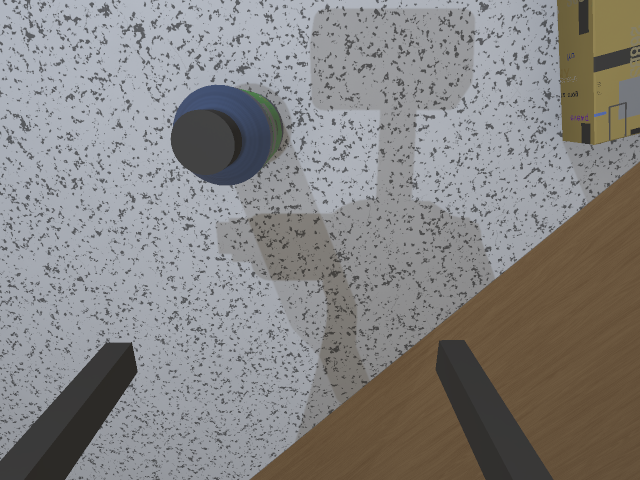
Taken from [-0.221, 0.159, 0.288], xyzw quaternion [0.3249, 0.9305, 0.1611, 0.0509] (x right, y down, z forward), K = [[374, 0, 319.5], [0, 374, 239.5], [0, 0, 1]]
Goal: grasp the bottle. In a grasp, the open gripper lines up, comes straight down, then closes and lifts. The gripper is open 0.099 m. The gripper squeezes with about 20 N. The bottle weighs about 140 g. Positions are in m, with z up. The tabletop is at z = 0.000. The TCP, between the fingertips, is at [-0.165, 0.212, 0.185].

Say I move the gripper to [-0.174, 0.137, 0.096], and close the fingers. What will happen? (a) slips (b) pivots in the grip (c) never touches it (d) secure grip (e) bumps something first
d

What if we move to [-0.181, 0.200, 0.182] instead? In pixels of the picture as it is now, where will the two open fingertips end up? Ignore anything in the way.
[145, 300] and [457, 298]

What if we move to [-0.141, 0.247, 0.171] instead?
[173, 423] and [420, 421]

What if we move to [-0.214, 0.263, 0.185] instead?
[345, 378] and [637, 376]

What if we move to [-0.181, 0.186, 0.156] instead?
[147, 239] and [411, 238]

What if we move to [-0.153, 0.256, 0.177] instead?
[208, 435] and [464, 432]

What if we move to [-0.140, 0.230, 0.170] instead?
[141, 396] and [395, 394]

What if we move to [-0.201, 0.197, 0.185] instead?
[178, 260] and [510, 258]
